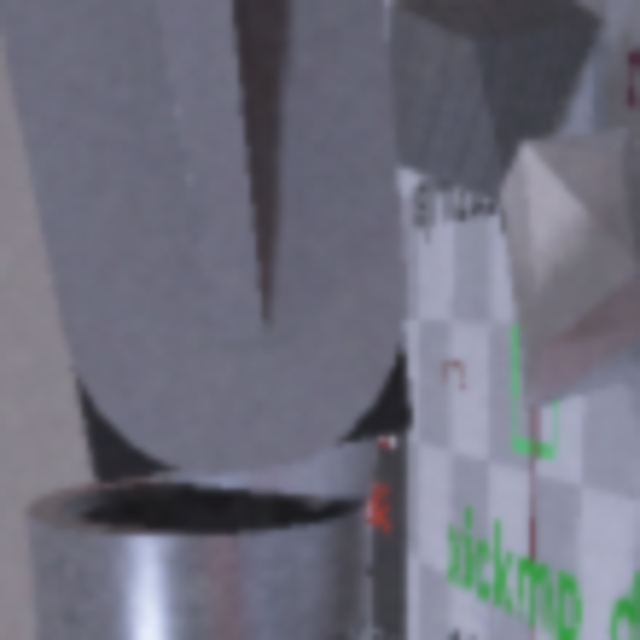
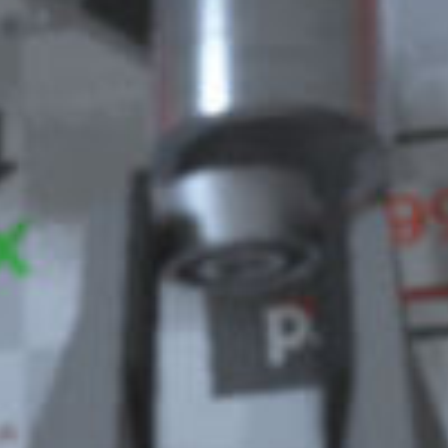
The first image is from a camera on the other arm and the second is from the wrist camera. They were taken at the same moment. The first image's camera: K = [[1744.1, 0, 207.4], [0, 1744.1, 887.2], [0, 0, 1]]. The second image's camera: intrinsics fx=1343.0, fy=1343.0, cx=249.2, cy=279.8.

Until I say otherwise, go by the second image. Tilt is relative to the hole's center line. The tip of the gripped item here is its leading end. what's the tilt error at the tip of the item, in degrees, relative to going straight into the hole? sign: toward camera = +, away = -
+7°
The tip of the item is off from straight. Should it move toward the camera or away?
away
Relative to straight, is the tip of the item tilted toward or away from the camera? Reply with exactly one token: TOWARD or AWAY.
TOWARD
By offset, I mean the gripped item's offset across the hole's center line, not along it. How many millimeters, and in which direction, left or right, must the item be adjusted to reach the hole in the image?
4.1 mm, right
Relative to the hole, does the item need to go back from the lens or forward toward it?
Forward toward the lens, 3.8 mm.
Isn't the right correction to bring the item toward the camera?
Yes
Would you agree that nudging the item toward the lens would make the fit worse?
No
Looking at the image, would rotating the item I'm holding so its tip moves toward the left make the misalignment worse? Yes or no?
Yes
